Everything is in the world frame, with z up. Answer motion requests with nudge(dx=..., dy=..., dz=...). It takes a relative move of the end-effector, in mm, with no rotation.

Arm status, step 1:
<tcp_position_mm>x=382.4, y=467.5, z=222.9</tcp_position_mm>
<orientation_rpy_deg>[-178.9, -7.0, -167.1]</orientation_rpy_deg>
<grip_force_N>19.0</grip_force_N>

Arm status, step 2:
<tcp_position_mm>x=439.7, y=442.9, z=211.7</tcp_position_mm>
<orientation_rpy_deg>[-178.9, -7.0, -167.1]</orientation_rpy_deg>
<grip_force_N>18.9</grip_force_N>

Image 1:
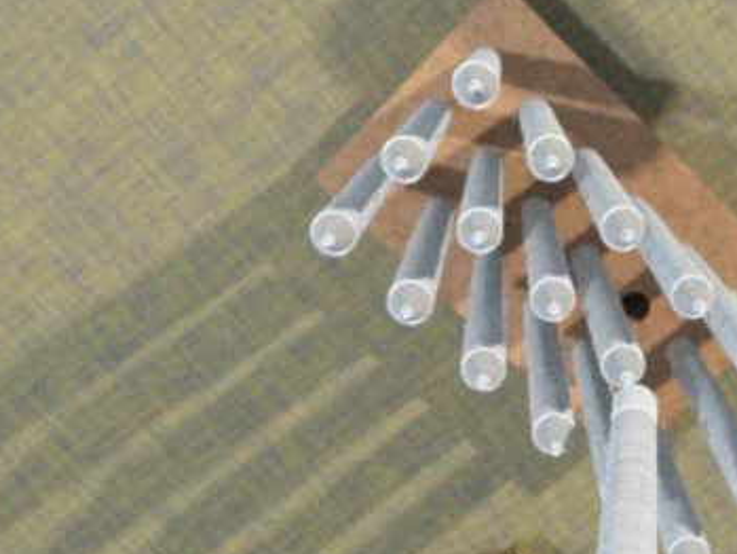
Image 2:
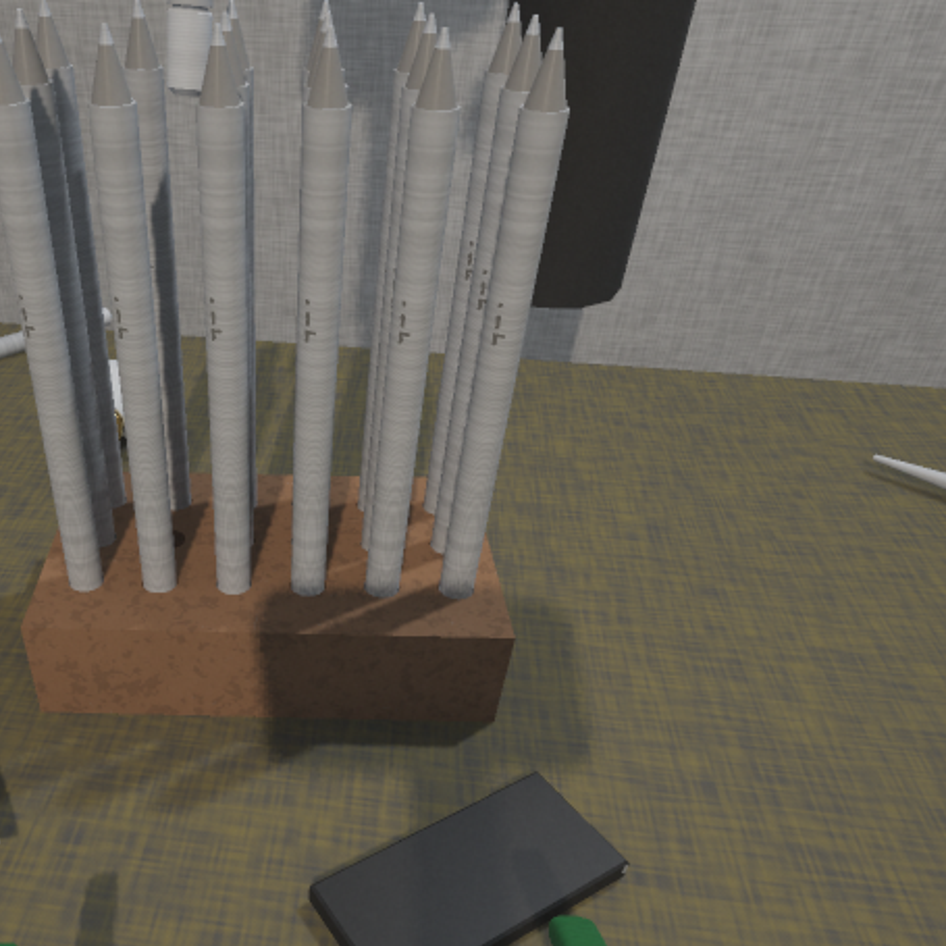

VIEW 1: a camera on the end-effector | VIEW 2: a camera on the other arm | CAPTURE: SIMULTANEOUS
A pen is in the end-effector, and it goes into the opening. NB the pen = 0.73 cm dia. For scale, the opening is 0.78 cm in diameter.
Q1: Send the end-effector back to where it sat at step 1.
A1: nudge(dx=-57.3, dy=24.6, dz=11.2)
